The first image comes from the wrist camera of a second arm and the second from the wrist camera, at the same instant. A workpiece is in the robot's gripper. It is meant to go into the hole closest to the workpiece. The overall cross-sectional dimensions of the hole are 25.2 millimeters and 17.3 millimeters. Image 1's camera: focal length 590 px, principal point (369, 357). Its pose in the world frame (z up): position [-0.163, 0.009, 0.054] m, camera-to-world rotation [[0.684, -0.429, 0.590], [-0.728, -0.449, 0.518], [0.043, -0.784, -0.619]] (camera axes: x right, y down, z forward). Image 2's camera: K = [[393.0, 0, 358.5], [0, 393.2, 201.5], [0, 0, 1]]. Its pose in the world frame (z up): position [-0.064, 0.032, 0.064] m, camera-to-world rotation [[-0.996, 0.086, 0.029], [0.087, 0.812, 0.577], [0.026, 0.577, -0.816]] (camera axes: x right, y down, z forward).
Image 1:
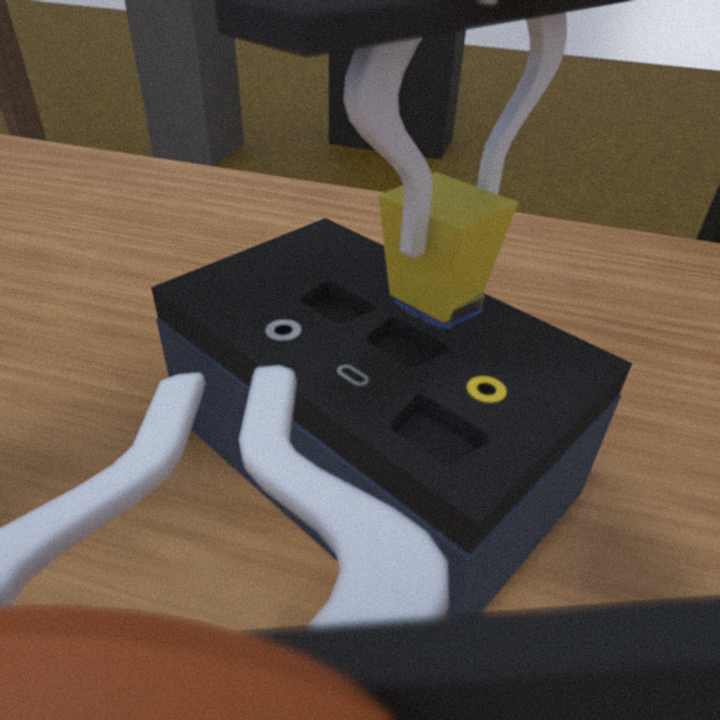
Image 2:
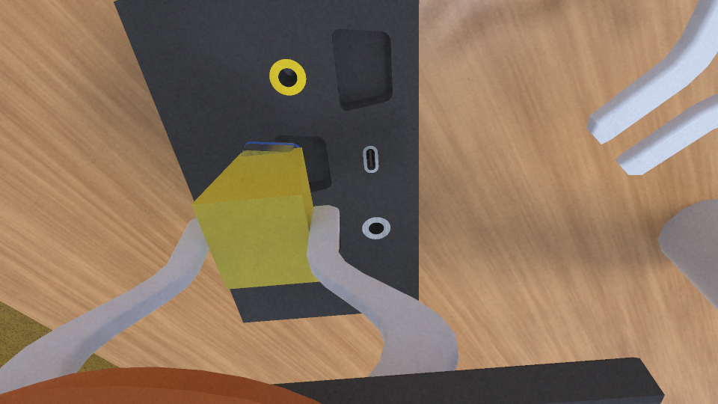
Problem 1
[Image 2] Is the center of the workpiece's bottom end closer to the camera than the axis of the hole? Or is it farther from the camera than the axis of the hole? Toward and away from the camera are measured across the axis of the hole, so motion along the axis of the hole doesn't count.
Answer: closer
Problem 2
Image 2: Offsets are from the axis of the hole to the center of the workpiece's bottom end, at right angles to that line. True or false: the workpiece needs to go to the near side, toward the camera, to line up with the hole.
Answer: False
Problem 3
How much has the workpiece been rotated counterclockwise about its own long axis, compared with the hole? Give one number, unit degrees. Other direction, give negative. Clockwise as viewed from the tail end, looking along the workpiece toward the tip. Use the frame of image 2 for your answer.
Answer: 0
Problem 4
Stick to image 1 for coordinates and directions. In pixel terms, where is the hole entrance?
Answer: (404, 342)
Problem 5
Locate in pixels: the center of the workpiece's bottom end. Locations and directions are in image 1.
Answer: (433, 316)
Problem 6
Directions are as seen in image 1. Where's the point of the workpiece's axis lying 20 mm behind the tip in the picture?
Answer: (440, 259)
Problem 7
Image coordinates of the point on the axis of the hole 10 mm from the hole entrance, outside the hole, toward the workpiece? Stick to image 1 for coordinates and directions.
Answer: (407, 316)
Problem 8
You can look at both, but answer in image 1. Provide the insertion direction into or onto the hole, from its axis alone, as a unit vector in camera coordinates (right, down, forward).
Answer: [-0.04, 0.78, 0.62]
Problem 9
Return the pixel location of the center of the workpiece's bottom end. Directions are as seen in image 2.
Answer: (281, 167)
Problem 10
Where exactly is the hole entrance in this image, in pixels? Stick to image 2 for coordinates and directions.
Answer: (304, 165)
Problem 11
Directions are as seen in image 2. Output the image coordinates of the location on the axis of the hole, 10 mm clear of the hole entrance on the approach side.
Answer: (302, 180)
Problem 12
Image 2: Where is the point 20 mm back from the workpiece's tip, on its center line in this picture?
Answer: (272, 202)
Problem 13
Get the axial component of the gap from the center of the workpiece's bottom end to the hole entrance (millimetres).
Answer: 9.8
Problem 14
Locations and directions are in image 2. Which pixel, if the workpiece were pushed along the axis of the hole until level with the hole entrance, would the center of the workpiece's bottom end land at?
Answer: (285, 153)
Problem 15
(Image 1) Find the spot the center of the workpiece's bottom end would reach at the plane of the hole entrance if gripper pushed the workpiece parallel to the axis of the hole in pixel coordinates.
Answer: (429, 341)
